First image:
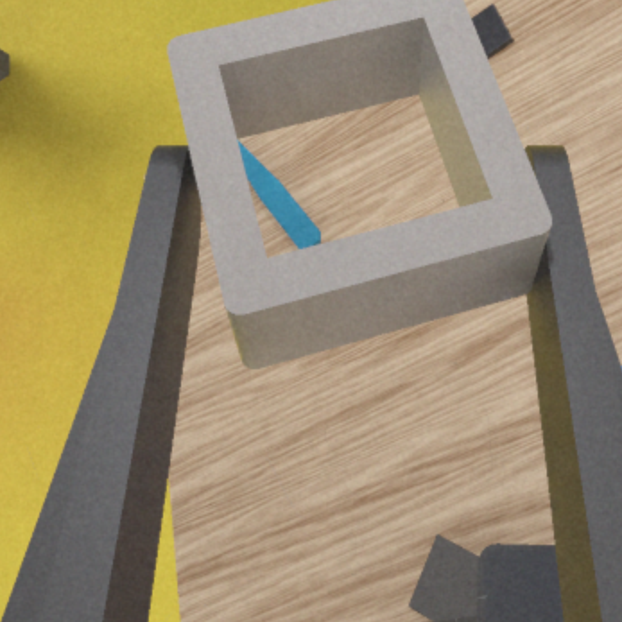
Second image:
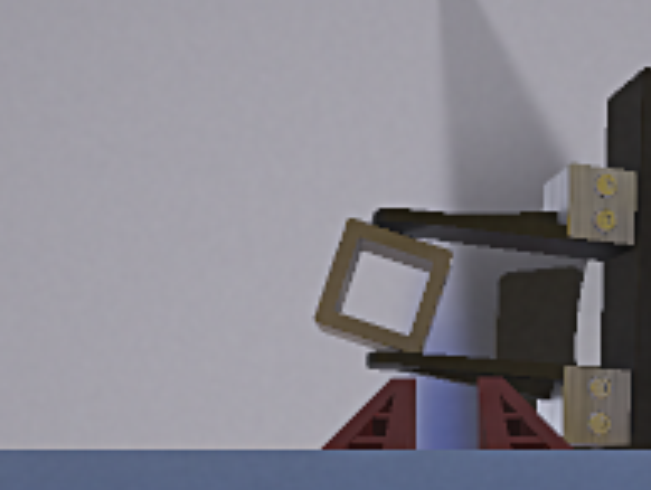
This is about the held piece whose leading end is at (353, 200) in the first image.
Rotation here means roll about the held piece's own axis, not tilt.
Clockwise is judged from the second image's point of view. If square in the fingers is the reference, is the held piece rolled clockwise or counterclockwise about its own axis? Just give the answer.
Clockwise
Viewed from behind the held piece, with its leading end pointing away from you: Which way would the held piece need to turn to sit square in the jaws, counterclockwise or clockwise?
Clockwise
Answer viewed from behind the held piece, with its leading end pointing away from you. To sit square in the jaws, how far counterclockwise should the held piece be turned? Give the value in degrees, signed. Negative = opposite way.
-16
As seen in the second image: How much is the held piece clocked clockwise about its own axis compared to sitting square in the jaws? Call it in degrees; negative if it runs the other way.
16
